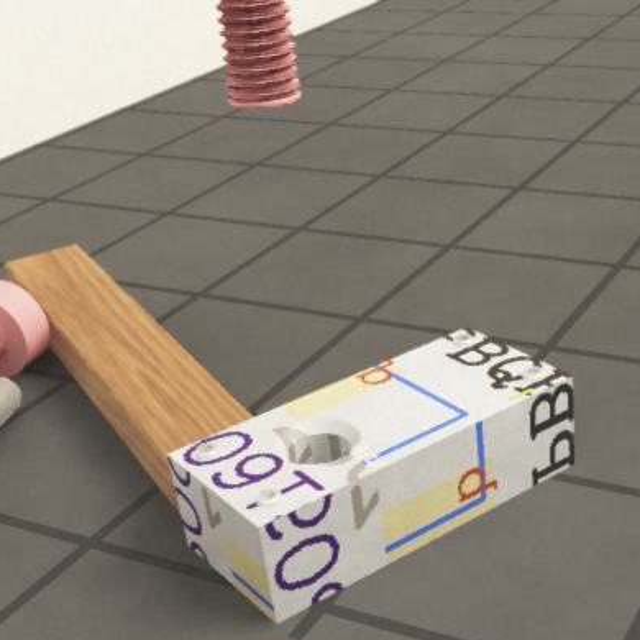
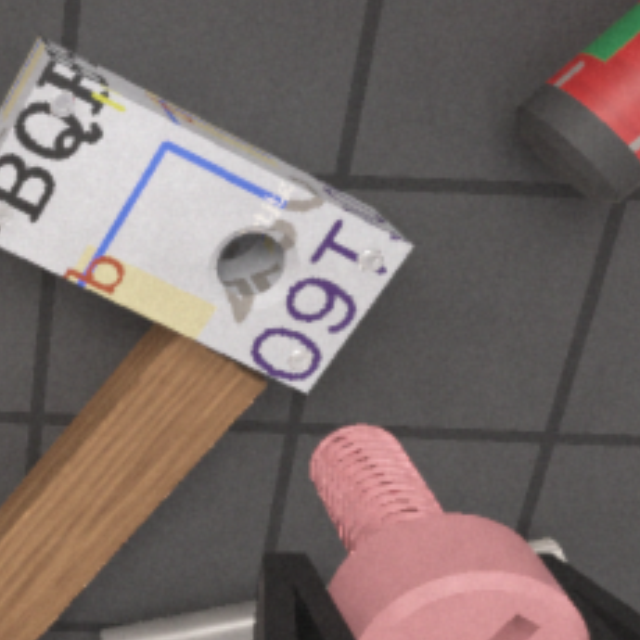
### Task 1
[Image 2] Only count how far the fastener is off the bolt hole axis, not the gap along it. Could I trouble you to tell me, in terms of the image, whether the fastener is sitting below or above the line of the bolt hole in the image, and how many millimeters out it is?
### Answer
Below, 1.7 mm

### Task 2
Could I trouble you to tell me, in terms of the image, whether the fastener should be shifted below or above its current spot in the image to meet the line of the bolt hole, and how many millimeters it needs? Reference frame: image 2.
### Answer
Above, 1.7 mm

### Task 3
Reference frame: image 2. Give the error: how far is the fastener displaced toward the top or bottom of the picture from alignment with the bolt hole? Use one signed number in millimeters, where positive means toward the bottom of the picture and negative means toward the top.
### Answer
+1.7 mm

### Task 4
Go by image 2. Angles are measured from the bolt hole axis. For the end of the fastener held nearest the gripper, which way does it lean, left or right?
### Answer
left

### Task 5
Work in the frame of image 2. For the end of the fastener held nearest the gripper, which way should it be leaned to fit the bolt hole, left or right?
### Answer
right

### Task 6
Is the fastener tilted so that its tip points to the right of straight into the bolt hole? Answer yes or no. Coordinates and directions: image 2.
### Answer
yes

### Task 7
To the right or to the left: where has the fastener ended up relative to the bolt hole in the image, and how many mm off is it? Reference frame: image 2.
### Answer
To the left, 2.4 mm
